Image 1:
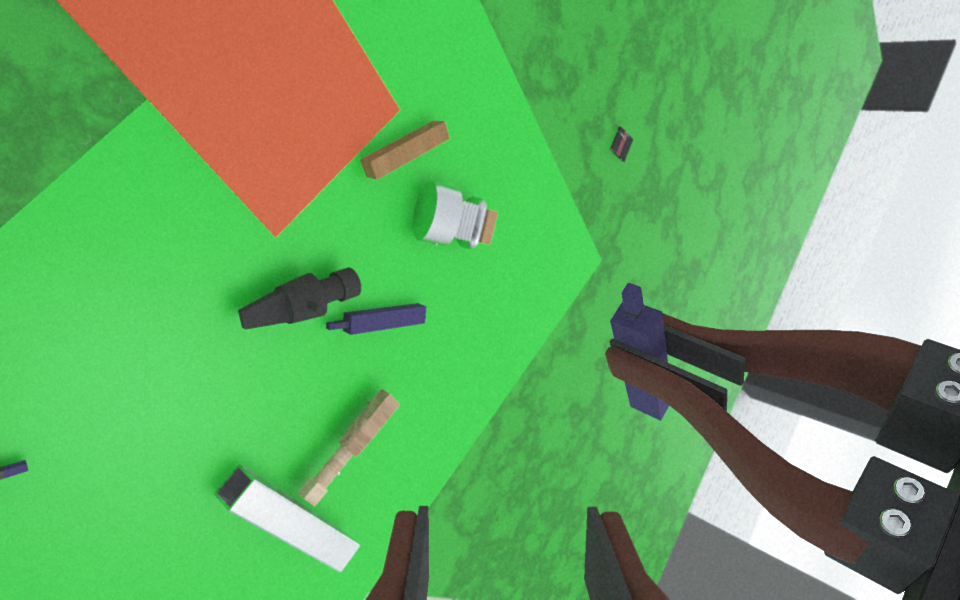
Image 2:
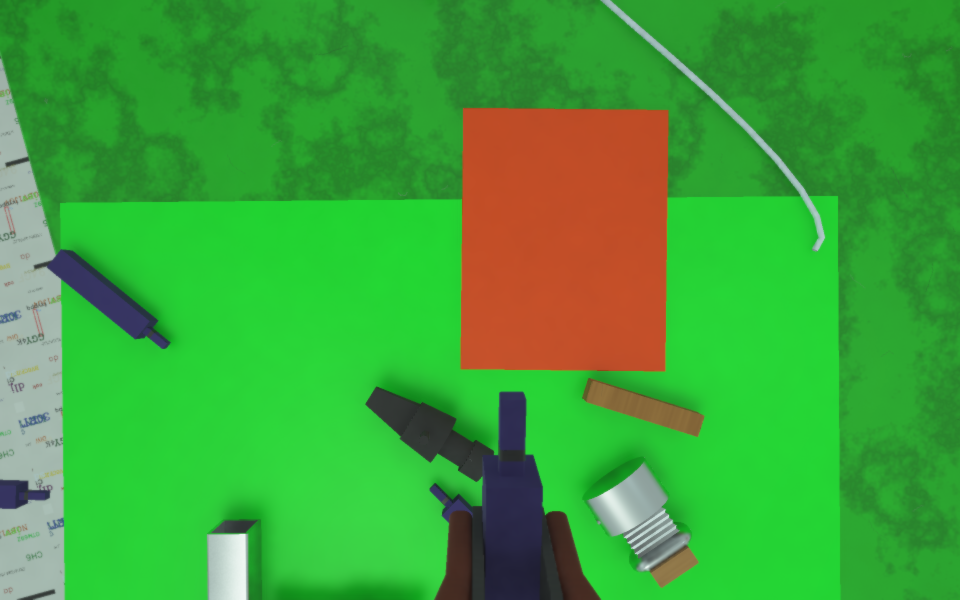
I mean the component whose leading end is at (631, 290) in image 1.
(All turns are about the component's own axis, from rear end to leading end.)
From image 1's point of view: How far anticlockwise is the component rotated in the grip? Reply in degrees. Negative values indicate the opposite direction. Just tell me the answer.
1.8
